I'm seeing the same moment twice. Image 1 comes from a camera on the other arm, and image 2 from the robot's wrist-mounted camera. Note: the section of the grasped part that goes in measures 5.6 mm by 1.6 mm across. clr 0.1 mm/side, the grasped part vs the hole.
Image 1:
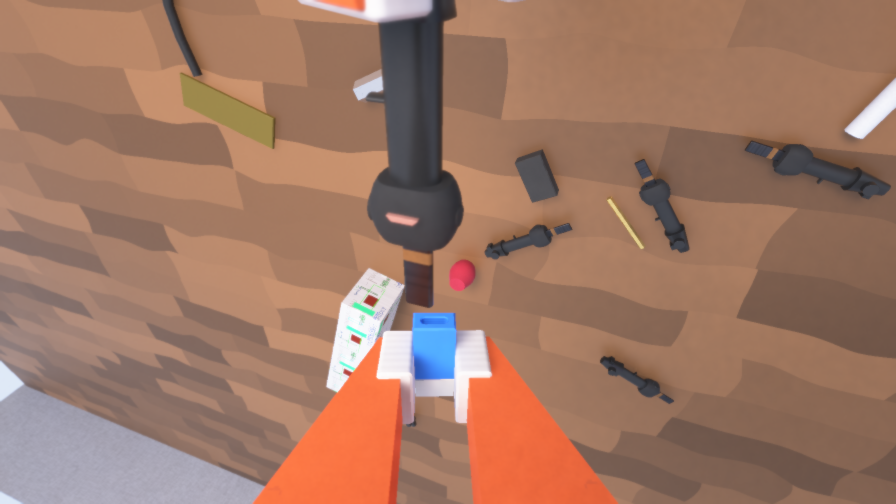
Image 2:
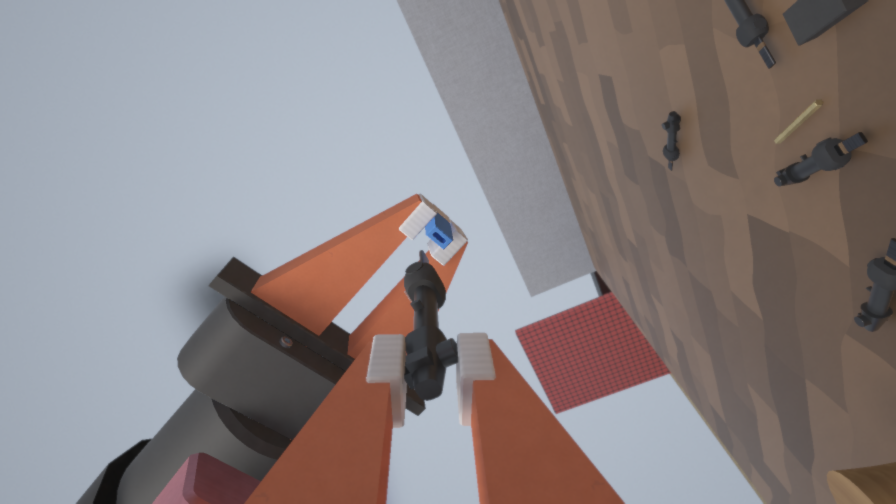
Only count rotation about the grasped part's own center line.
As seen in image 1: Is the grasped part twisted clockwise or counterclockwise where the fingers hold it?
counterclockwise
